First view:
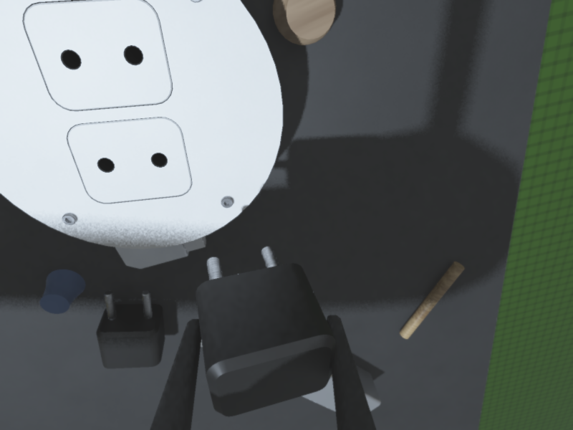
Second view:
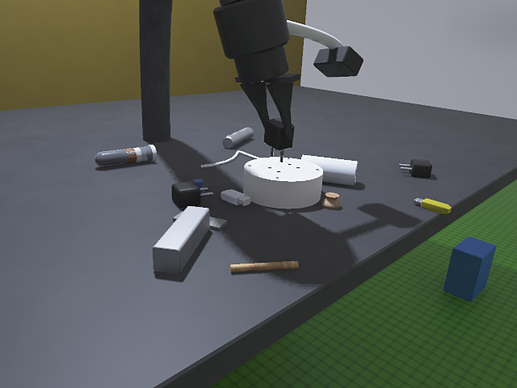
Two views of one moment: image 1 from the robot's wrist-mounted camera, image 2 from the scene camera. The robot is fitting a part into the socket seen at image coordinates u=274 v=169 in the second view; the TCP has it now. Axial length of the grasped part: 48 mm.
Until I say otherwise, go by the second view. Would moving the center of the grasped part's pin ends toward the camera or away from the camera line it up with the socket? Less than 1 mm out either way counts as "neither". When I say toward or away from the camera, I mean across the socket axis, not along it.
Away
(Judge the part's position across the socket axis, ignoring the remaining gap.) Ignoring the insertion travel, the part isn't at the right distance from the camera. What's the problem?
It's too close to the camera.
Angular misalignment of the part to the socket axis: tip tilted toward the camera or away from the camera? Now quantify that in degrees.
Away, 10°
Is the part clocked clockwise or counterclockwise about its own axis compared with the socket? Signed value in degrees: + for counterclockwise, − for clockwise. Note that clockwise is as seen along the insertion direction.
-1
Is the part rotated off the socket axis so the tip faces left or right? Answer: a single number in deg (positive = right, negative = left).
-1
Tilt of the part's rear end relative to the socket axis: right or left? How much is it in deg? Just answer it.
Right, 1°
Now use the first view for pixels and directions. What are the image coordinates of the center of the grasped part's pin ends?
(240, 255)
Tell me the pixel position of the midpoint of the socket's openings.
(132, 162)
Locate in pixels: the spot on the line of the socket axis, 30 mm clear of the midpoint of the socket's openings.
(111, 203)
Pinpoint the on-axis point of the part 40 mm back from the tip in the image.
(268, 355)
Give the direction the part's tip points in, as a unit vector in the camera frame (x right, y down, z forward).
[-0.28, -0.58, 0.77]
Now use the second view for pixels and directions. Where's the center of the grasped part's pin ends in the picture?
(276, 158)
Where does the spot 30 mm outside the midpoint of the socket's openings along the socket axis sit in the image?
(275, 148)
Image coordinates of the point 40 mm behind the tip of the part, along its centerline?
(279, 129)
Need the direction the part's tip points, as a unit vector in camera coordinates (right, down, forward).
[-0.06, 0.86, 0.51]
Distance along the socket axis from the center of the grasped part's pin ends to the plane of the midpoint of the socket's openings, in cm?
2.8 cm
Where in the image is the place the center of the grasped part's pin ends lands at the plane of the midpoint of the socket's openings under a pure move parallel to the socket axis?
(275, 180)
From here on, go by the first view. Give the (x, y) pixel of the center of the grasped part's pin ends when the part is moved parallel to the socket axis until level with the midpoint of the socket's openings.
(238, 213)
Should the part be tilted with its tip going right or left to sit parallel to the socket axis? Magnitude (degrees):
Right, 10°
